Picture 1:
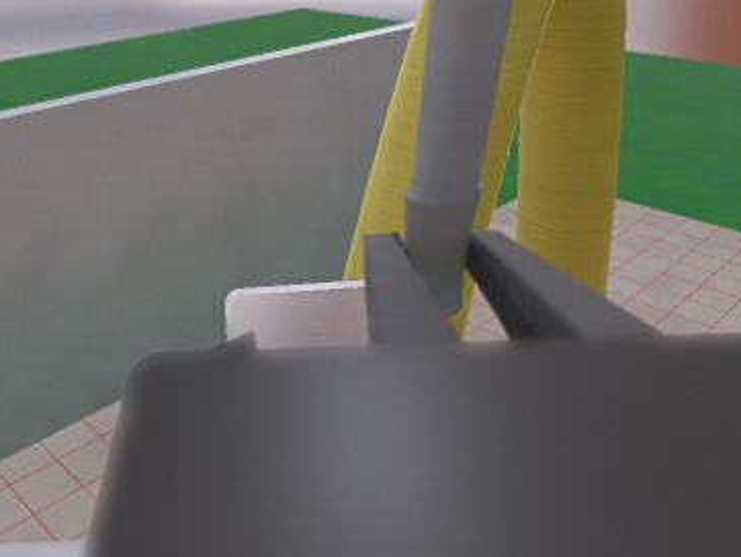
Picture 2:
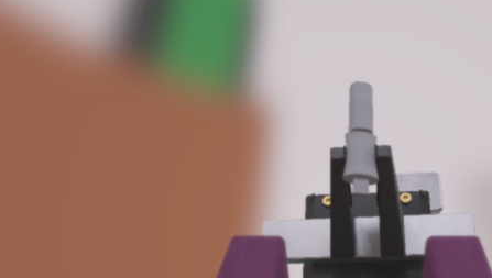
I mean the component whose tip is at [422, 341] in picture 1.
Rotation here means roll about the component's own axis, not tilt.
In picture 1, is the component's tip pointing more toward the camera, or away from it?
Away
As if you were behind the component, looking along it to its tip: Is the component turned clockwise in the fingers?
No
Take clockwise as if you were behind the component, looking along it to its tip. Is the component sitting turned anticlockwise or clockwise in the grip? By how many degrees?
10 deg anticlockwise
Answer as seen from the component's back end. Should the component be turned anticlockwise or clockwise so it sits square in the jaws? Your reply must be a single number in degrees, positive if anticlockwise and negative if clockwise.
-10
